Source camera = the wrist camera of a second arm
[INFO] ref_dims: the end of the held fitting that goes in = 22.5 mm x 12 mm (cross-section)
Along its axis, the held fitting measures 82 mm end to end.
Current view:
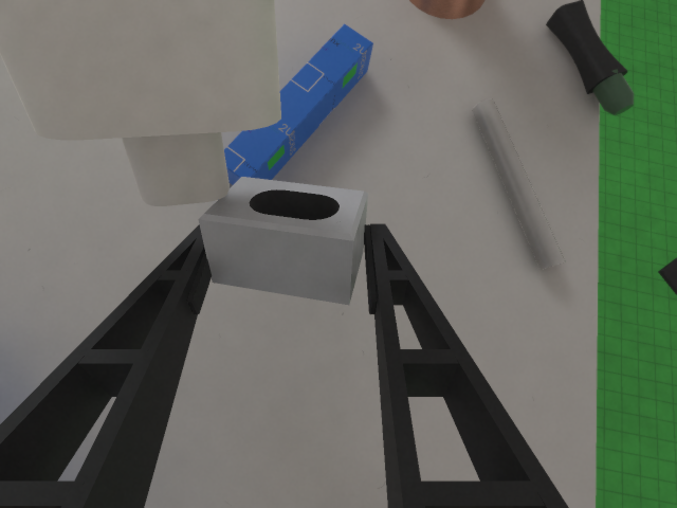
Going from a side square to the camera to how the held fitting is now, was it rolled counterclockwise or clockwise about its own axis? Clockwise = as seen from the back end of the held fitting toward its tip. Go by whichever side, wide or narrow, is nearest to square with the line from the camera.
clockwise
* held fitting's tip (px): (187, 194)

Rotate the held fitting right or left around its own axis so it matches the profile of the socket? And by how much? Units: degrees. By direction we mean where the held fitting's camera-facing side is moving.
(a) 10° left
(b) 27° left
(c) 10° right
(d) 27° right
b

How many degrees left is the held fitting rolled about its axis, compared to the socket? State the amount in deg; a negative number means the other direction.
-27
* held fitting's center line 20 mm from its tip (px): (169, 118)
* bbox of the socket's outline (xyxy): [249, 189, 339, 220]
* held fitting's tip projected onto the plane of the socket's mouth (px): (189, 205)
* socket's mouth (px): (294, 203)
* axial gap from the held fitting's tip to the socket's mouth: 3.3 mm
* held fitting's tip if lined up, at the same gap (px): (293, 193)
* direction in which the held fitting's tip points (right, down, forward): [-0.03, 0.81, 0.58]
